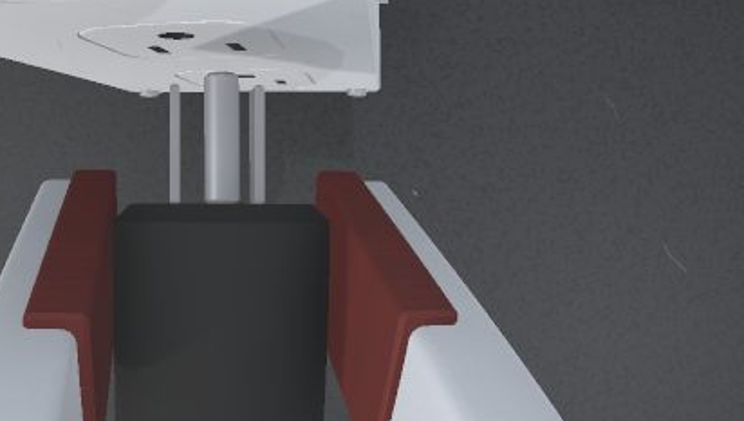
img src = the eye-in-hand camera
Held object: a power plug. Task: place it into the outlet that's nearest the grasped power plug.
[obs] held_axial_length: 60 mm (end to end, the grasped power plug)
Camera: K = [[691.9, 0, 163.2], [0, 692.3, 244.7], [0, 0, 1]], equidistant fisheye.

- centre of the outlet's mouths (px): (188, 42)
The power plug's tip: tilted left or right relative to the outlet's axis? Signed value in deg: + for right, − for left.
-1
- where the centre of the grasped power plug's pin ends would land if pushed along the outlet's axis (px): (218, 40)
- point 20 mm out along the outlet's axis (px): (186, 174)
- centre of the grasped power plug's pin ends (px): (218, 81)
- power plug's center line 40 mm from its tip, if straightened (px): (213, 348)
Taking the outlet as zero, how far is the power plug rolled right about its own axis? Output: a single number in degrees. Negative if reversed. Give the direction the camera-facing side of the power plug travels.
+18
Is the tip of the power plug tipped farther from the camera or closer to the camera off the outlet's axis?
farther
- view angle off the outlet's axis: 80 degrees
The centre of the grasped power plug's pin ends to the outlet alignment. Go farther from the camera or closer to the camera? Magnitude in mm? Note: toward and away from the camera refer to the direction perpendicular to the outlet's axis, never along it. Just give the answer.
farther, 2.1 mm
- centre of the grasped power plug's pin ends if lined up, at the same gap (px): (187, 82)
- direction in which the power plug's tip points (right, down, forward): [0.00, -1.00, -0.06]
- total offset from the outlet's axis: 5.0 mm
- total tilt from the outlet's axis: 3 degrees
